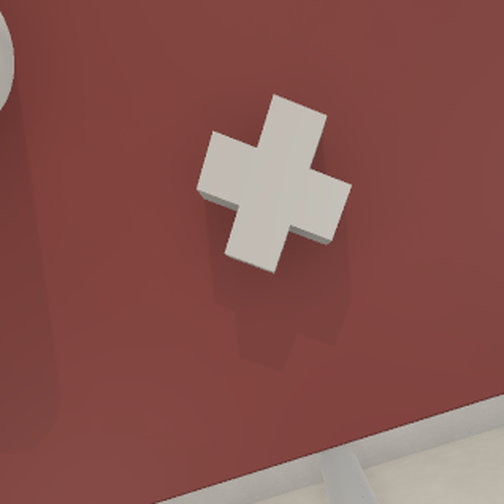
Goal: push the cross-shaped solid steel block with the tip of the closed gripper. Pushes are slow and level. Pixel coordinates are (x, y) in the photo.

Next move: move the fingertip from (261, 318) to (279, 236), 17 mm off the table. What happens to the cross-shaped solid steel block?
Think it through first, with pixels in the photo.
In the photo, it goes mostly up.
The center of mass is at (274, 192).
The push's line passes right of the center of mass.
Pushing up, right of the center of mass, turns it counterclockwise.
Answer: It slides, and turns counterclockwise by about 10° (seen from above).
